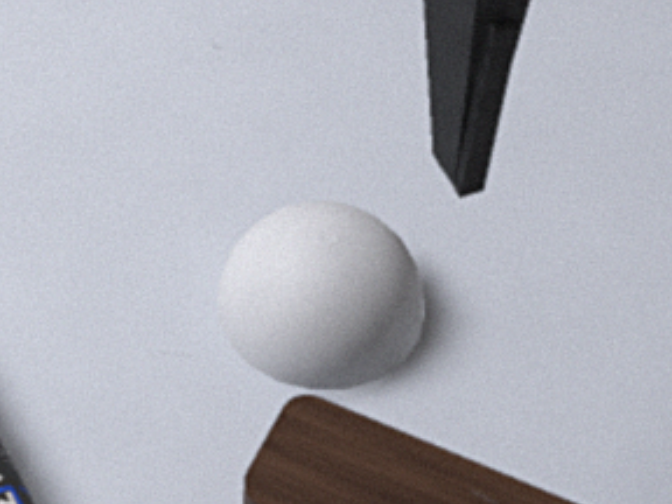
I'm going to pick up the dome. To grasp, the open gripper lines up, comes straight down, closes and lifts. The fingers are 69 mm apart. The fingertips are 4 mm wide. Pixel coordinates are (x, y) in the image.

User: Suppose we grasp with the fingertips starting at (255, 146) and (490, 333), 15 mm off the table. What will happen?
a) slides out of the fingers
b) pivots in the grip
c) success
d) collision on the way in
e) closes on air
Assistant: a
